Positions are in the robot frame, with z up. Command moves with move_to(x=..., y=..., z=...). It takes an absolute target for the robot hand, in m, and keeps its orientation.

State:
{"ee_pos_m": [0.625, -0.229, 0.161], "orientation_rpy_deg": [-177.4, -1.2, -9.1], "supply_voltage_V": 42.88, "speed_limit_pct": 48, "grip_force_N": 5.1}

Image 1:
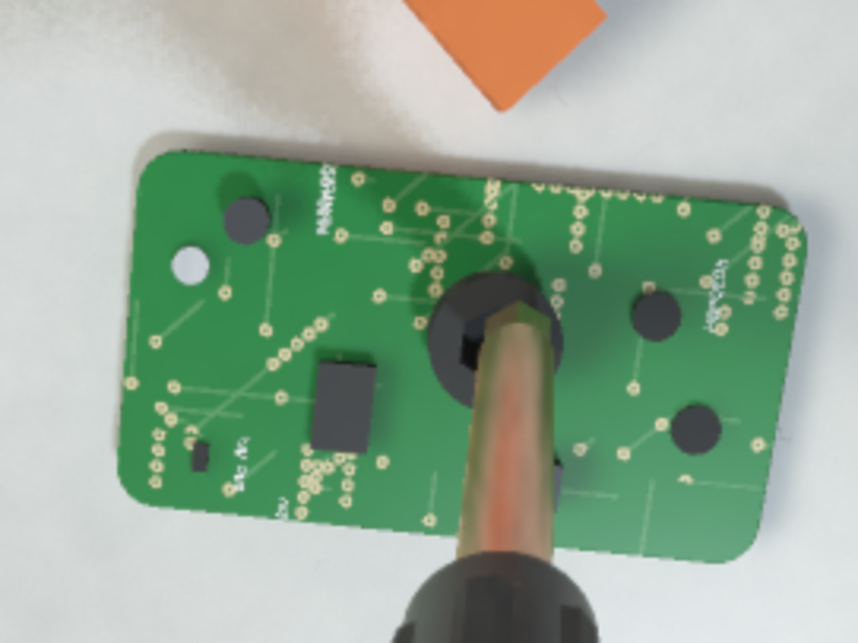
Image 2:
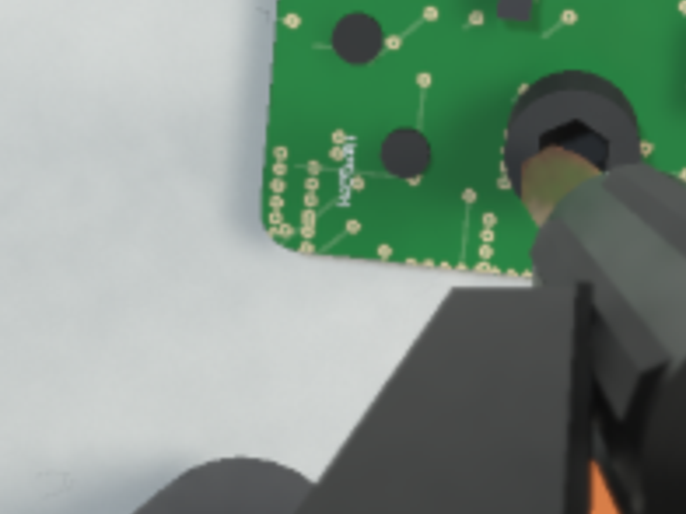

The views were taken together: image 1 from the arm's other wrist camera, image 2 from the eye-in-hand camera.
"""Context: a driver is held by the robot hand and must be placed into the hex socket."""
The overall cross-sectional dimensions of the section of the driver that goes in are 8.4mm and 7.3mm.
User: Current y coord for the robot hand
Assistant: -0.229 m
